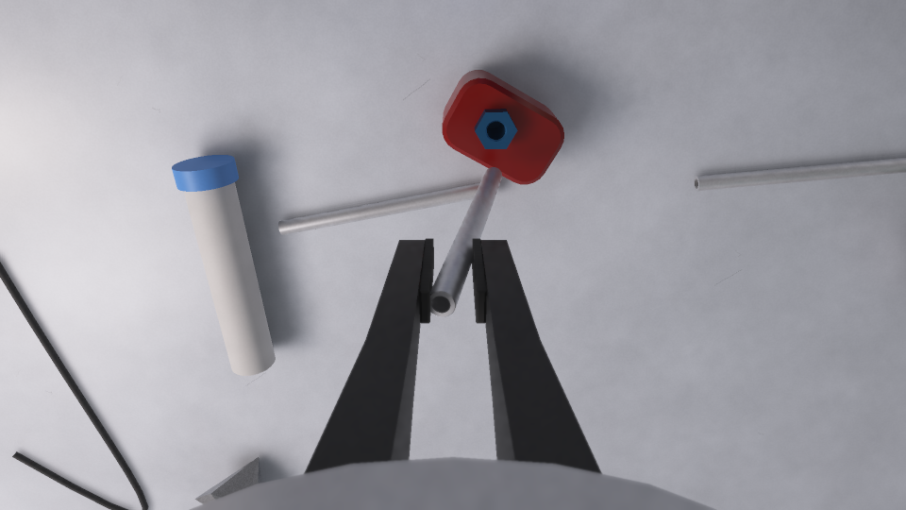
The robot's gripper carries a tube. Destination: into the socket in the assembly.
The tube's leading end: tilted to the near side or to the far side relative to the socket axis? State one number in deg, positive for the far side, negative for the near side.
+3
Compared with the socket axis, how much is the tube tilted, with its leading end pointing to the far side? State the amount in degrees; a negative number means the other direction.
+3
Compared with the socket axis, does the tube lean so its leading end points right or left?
Right
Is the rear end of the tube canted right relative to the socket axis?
No
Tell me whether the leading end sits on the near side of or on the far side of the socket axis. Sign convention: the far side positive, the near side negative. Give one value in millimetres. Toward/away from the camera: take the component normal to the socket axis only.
+14.0
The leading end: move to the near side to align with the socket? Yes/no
Yes
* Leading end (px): [493, 175]
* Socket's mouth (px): [496, 131]
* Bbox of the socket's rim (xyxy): [487, 121, 505, 140]
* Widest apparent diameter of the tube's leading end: 18 px
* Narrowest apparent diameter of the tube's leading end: 17 px
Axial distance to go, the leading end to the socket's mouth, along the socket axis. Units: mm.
Hard to tell from nearly end-on: roughly 0 to 13 mm. A side view would help.
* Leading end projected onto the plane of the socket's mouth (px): [492, 170]
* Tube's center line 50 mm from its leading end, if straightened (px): [504, 226]
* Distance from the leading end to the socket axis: 14.8 mm
